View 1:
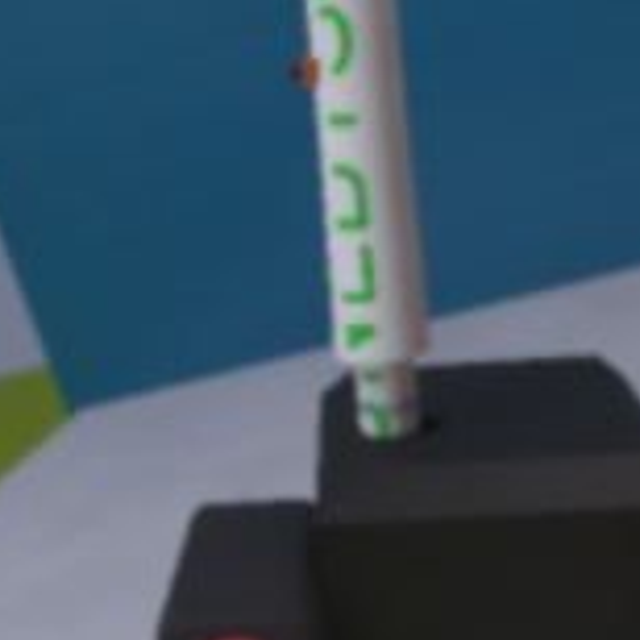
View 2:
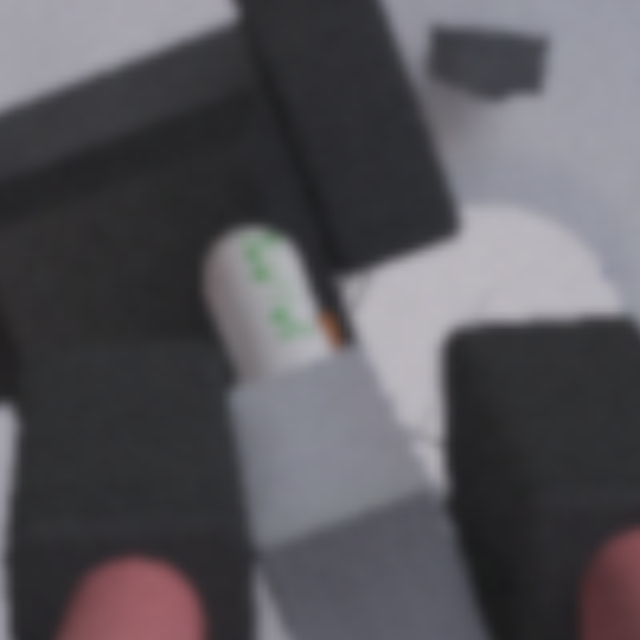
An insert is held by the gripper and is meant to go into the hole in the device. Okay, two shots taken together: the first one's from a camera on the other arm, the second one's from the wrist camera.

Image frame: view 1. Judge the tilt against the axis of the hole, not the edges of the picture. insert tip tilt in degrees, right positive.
2
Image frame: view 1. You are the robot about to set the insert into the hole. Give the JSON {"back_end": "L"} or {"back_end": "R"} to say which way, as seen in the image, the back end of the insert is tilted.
{"back_end": "L"}
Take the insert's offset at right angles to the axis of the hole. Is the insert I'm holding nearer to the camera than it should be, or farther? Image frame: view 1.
It's nearer than it should be.
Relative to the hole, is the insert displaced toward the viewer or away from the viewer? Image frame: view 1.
Toward the viewer
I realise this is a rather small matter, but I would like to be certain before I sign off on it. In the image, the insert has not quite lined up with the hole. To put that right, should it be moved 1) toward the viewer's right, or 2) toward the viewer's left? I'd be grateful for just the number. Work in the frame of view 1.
1
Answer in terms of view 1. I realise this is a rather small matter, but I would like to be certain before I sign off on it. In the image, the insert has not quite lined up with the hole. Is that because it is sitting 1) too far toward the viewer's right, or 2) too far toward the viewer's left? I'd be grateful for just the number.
2
